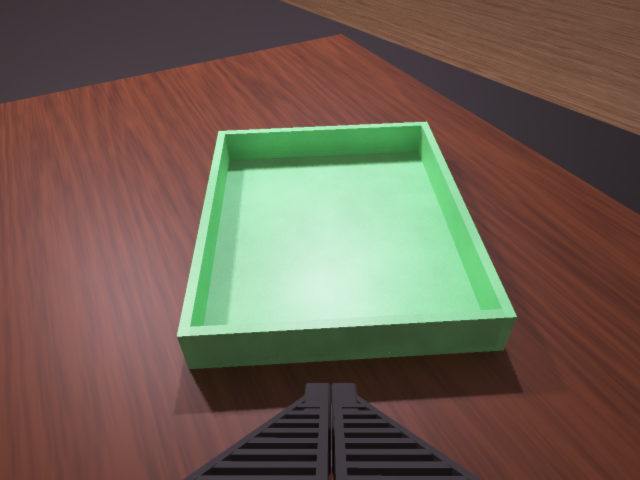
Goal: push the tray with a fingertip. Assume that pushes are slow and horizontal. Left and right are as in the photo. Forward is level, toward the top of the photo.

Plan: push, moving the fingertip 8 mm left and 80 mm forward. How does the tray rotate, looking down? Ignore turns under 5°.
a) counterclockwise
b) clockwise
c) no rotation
b
